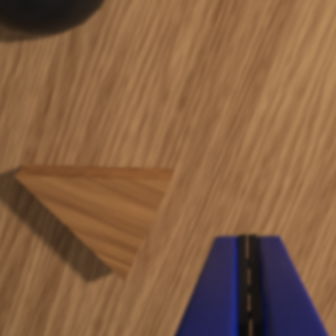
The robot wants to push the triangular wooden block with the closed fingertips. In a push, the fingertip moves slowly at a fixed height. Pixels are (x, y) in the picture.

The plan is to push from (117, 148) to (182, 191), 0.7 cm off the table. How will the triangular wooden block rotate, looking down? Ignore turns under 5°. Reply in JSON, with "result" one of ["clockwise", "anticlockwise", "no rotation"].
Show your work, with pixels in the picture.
In the picture, it goes mostly right.
The center of mass is at (106, 206).
The push's line passes above the center of mass.
Pushing right, above the center of mass, turns it clockwise.
Answer: {"result": "clockwise"}
